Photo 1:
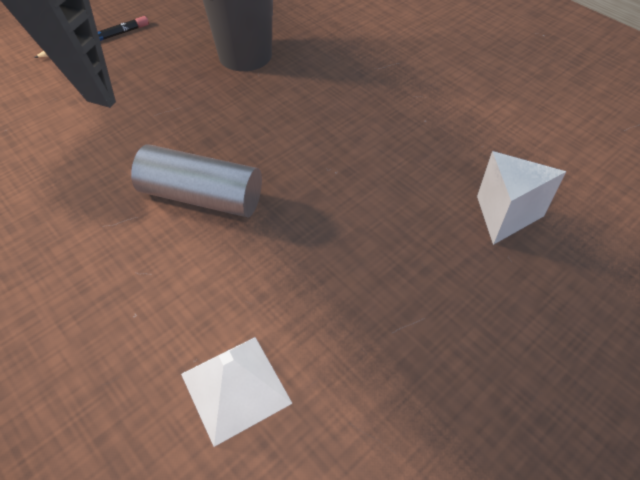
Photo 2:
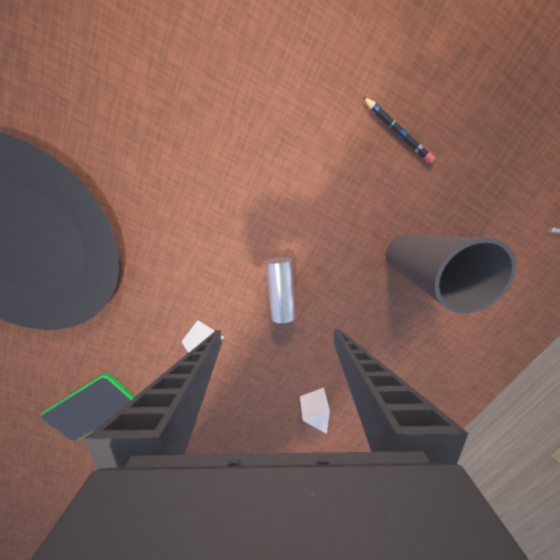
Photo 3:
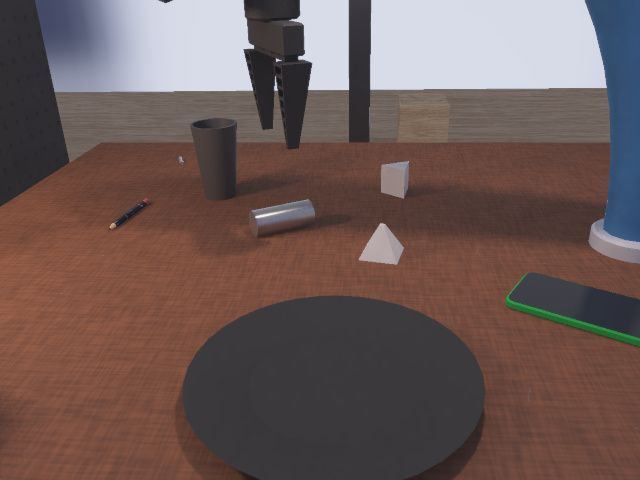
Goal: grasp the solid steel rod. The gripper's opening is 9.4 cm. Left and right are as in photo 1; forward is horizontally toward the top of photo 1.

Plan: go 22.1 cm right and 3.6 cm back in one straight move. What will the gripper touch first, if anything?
Nothing
